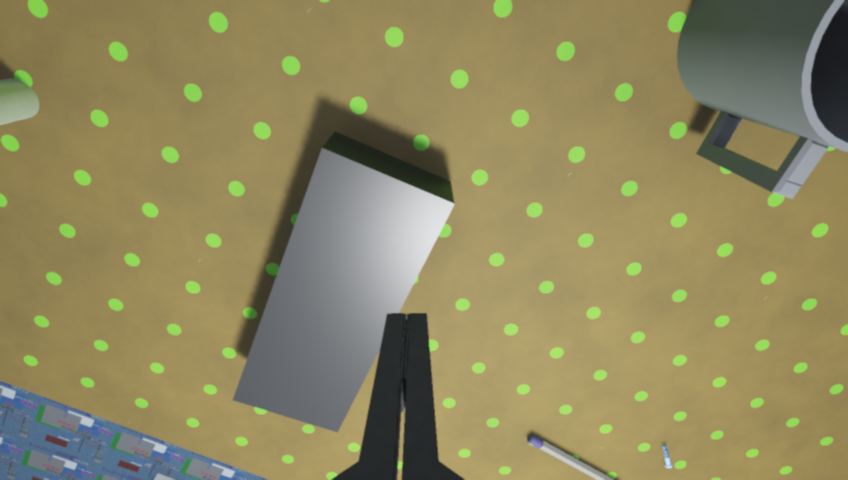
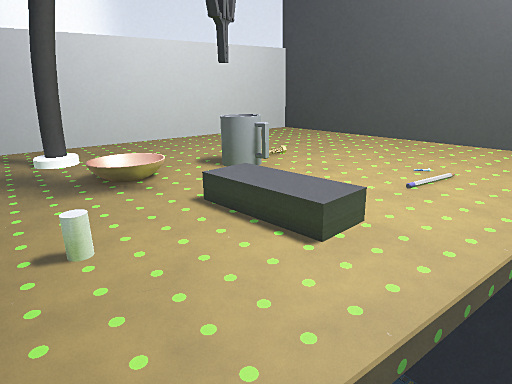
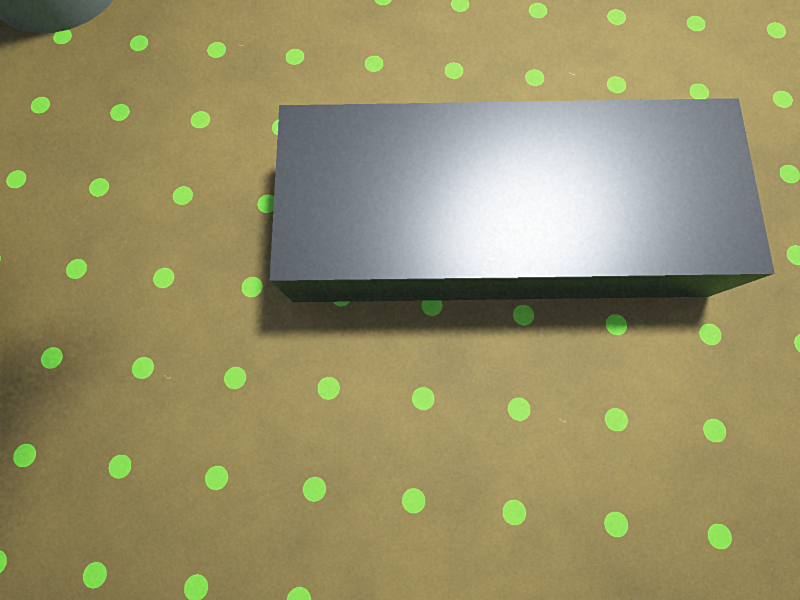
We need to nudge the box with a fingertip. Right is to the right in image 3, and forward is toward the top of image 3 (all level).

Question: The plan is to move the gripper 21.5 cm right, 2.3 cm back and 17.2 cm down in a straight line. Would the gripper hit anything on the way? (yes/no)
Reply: yes
